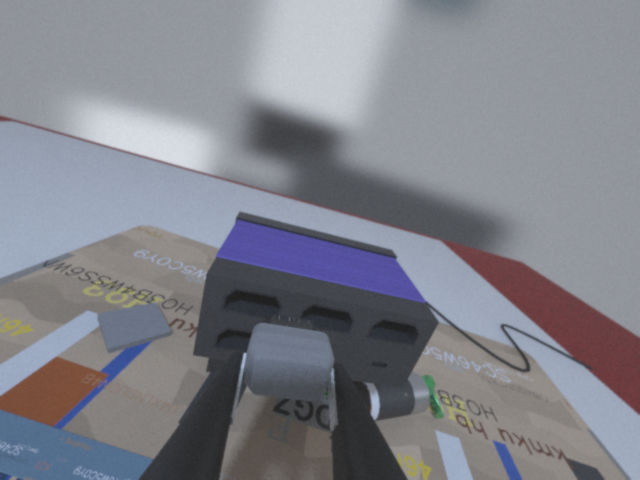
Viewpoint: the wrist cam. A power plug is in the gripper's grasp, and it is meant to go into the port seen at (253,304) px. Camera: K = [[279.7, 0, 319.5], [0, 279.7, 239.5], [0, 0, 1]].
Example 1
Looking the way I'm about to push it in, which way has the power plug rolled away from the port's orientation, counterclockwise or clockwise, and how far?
Counterclockwise, 3°.
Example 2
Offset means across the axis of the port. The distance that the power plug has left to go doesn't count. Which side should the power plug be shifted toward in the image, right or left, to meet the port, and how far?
Left, 16.9 mm
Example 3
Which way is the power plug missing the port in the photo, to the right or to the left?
It's missing it to the right.
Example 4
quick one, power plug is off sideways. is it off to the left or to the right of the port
to the right
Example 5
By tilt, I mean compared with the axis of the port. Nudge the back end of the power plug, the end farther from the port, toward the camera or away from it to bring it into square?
Away from it
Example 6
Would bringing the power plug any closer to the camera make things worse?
No
